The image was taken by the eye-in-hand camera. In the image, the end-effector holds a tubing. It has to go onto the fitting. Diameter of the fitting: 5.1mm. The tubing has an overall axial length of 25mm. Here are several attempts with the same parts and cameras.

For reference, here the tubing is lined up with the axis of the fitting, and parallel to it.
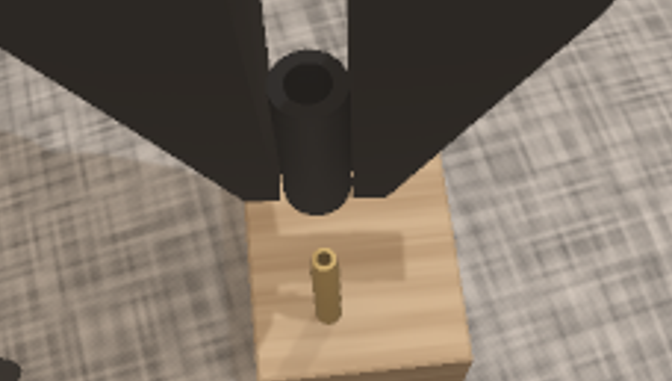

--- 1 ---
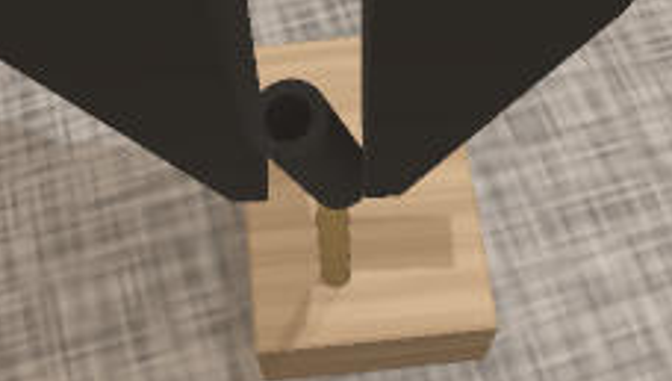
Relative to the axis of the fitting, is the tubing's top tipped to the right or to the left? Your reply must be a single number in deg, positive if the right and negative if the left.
-12
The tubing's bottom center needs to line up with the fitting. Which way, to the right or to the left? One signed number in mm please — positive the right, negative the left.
-1.4
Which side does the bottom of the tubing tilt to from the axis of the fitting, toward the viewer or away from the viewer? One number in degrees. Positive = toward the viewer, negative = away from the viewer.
-13
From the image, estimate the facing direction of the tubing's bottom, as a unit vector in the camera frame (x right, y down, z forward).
[0.26, 0.12, 0.96]

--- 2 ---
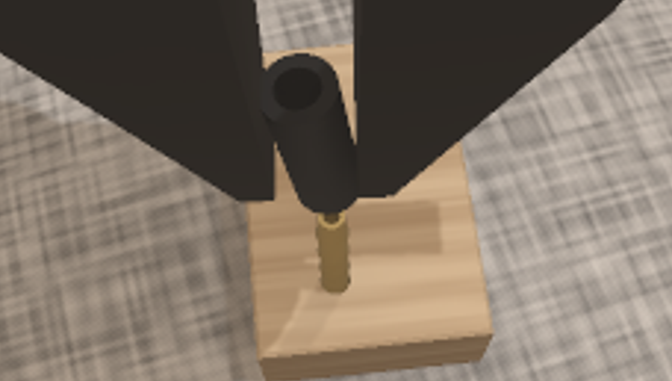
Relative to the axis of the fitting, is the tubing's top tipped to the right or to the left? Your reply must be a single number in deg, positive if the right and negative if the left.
-6
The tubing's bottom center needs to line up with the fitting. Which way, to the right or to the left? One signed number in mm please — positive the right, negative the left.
0.0
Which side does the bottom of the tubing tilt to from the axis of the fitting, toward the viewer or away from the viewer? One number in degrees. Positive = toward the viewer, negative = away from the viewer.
-1
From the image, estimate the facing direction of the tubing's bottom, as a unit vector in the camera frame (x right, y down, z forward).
[0.16, 0.30, 0.94]

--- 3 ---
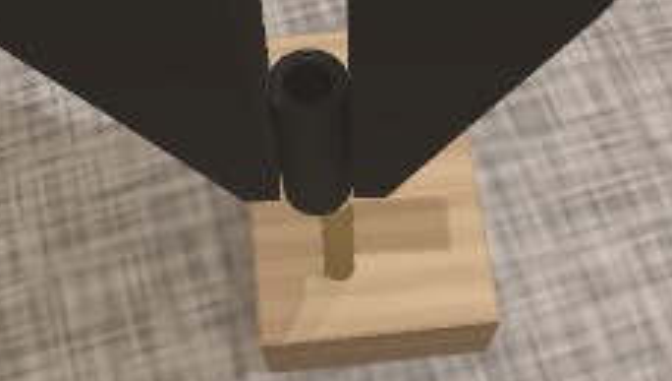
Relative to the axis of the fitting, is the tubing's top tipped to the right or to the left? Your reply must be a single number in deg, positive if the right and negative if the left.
0
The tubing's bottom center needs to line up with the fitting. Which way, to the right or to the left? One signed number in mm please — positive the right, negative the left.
+2.4
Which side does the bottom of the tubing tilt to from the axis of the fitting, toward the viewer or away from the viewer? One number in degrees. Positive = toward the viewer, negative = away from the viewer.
0
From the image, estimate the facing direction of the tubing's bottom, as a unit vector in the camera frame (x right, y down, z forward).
[0.05, 0.33, 0.94]

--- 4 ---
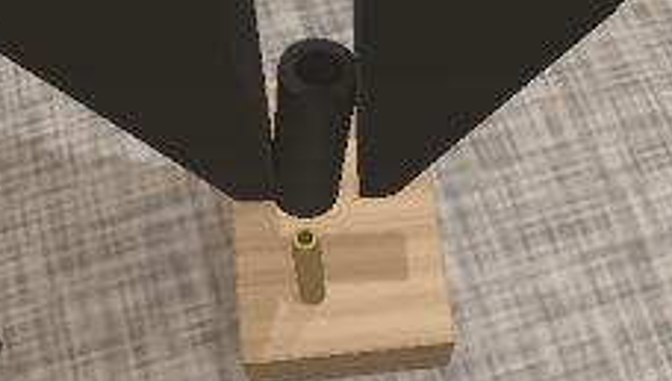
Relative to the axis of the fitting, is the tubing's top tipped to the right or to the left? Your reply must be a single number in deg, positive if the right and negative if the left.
+7
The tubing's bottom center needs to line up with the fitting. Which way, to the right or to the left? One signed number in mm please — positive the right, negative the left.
-0.8
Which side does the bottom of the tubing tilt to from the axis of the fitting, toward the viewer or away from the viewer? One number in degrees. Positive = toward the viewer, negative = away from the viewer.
+6
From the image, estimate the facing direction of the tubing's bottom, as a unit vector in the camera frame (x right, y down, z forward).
[-0.07, 0.43, 0.90]
